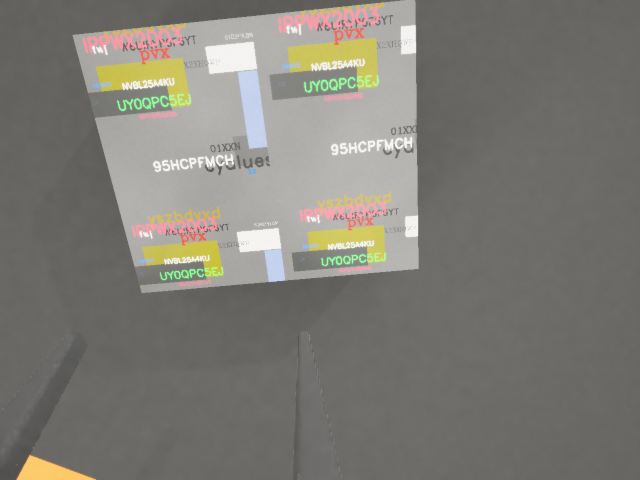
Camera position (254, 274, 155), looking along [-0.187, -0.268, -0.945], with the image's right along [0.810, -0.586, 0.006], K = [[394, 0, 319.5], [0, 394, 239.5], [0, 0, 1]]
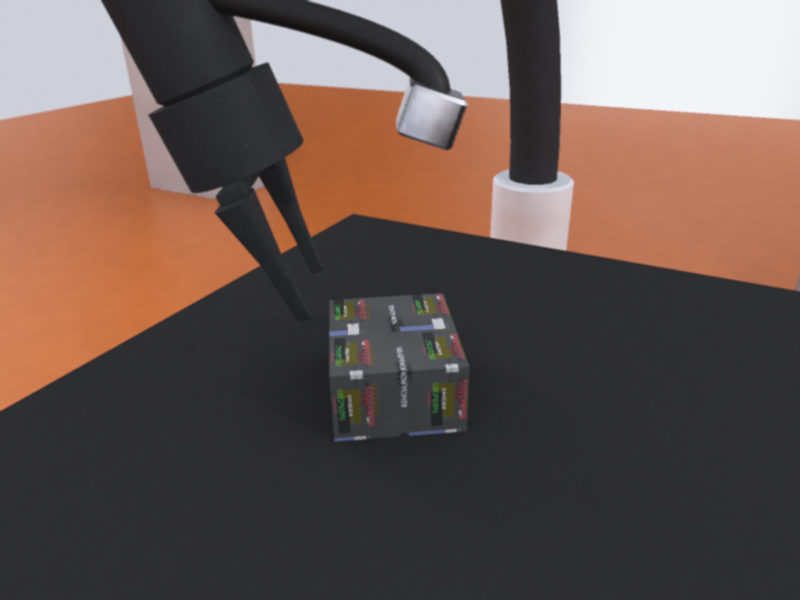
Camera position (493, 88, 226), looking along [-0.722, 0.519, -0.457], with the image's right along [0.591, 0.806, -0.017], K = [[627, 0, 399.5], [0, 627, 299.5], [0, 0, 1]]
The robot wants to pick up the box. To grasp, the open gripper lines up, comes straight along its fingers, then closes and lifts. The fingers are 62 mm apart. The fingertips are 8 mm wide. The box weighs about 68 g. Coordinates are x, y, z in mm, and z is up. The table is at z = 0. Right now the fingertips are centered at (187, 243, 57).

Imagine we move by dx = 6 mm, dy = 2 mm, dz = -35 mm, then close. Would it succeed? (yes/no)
no
